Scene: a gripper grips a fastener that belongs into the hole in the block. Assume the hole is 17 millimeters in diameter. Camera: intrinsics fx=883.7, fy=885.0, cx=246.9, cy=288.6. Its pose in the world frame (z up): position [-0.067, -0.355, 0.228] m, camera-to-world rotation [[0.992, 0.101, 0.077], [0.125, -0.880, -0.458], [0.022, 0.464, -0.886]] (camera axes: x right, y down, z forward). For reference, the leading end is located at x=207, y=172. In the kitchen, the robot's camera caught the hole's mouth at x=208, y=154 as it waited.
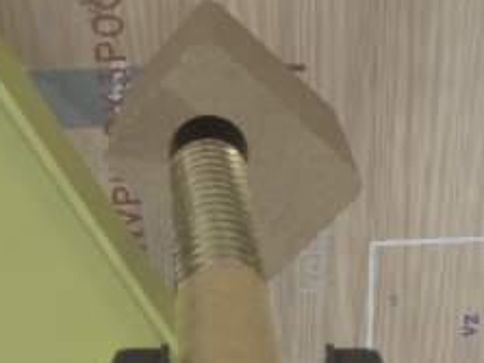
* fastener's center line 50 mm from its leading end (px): x=227, y=345
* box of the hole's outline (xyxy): [168, 115, 248, 191]
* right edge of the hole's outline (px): x=248, y=156
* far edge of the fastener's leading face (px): x=205, y=203
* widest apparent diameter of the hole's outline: 80 px
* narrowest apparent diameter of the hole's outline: 76 px
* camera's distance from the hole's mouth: 19.0 cm
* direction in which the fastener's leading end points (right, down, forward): [-0.10, -0.63, 0.77]
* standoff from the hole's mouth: 14 mm
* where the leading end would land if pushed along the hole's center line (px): x=208, y=149
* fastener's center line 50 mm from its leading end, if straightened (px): x=201, y=290
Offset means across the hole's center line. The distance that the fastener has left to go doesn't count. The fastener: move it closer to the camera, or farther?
Farther
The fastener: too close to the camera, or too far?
Too close
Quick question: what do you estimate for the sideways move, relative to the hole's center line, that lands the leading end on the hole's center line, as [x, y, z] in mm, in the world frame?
[0.1, -1.0, 0.0]
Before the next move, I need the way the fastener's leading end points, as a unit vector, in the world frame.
[-0.10, 0.19, -0.98]
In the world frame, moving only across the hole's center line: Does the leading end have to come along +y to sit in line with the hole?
no
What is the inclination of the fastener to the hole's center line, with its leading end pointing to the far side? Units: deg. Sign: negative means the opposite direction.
-11.5
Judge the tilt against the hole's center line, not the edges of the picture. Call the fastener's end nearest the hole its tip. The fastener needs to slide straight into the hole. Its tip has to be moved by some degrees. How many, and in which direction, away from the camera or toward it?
11.5 degrees, away from the camera.
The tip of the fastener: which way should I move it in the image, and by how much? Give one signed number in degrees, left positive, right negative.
-5.1°
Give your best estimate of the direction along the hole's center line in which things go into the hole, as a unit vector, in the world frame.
[0.00, 0.00, -1.00]
